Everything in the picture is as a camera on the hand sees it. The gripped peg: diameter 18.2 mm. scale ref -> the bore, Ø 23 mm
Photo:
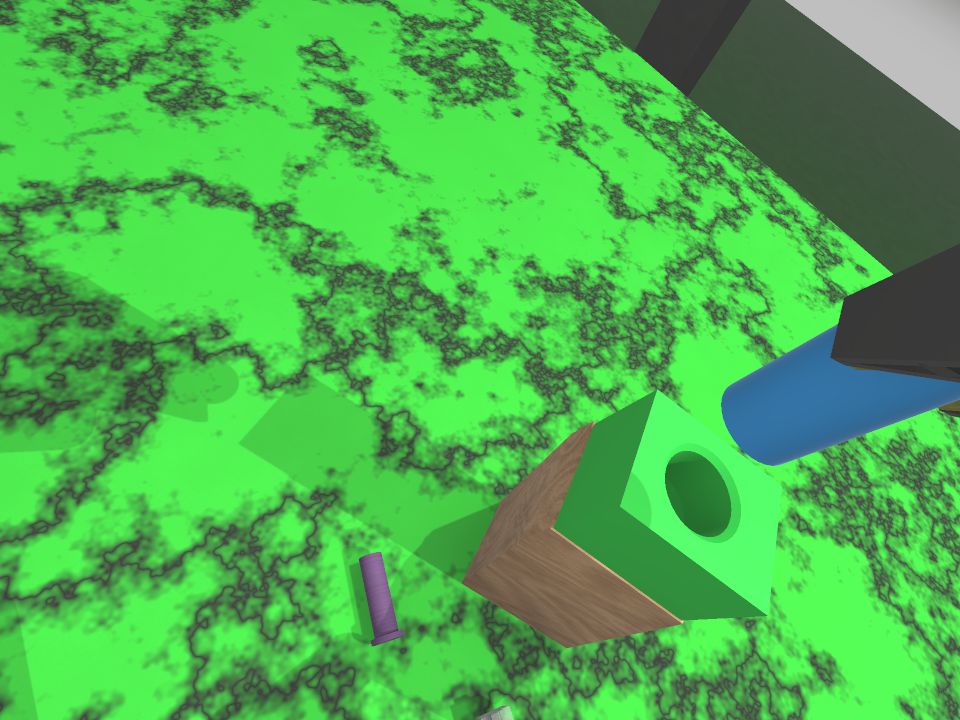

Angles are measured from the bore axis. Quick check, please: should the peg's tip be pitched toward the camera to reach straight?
Yes
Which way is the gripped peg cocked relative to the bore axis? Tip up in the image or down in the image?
Down
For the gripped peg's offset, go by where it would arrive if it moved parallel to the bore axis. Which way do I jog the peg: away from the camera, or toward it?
away
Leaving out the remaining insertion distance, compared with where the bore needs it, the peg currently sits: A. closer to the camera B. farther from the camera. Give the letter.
A
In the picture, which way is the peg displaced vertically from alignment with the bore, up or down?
Up
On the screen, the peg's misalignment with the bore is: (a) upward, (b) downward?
(a) upward
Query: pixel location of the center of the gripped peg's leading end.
[757, 422]
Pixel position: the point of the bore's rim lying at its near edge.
[675, 501]
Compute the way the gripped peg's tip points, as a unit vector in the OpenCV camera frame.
[-0.35, 0.46, 0.82]
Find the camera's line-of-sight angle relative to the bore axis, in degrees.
50
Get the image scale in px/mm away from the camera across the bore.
2.5
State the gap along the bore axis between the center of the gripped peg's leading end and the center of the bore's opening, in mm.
33.8
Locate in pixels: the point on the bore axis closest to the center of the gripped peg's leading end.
[824, 454]
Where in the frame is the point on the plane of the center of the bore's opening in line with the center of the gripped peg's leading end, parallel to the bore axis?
[645, 466]
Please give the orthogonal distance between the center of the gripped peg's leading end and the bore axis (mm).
19.2
